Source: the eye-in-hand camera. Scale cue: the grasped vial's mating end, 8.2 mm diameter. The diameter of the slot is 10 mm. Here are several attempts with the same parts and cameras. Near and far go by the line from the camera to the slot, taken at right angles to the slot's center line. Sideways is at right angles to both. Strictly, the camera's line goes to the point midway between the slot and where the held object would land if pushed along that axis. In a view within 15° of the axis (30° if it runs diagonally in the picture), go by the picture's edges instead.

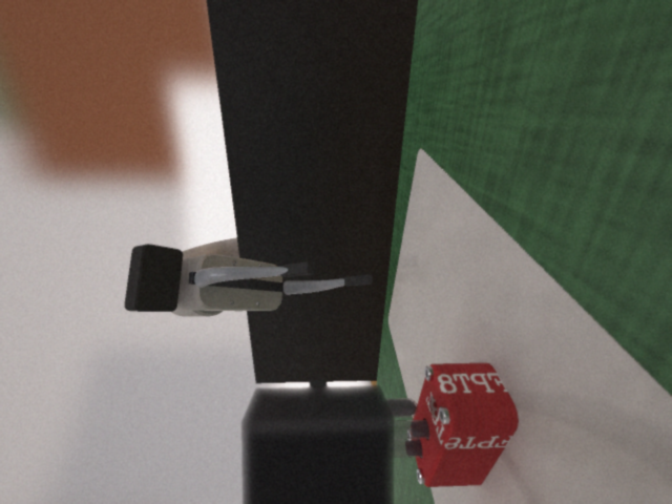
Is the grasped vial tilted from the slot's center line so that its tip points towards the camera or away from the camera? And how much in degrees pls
0 degrees

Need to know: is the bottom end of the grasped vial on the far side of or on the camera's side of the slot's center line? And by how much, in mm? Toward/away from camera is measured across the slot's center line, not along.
Far side, 0.1 mm
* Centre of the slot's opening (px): (433, 407)
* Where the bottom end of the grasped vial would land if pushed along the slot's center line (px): (433, 407)

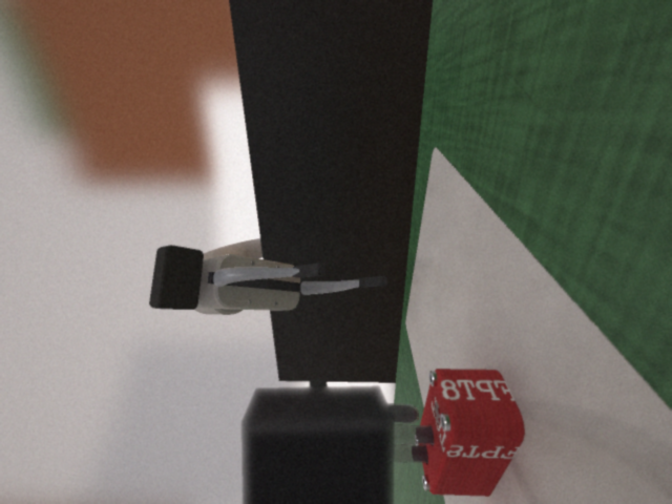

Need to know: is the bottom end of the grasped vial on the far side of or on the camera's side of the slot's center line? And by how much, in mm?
Camera's side, 1.2 mm
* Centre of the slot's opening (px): (437, 413)
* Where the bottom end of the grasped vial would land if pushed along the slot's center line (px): (438, 415)

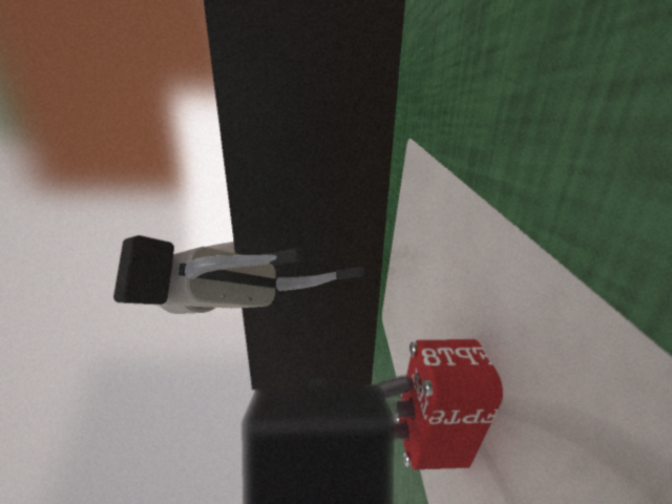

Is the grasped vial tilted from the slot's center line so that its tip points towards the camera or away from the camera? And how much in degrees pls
Towards, 7 degrees

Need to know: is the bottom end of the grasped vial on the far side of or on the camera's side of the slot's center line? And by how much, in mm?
Far side, 2.3 mm
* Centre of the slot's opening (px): (418, 383)
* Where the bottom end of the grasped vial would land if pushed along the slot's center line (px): (416, 381)

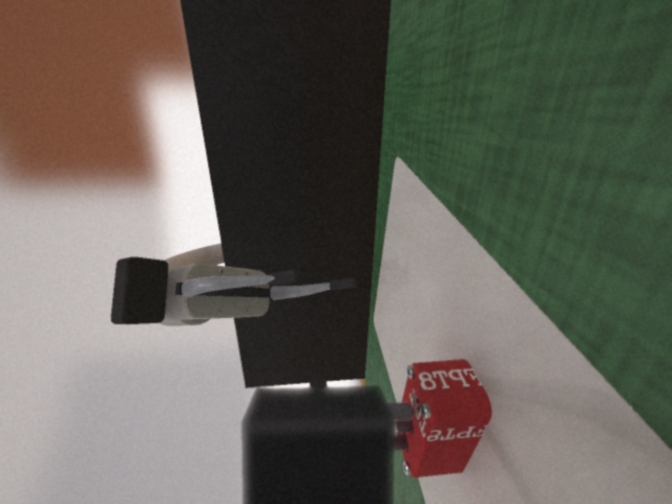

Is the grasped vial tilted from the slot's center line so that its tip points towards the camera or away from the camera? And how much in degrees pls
Away, 6 degrees

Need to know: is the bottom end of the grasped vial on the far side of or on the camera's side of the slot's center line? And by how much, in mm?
Camera's side, 5.2 mm
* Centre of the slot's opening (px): (416, 403)
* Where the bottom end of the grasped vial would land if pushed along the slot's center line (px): (420, 410)
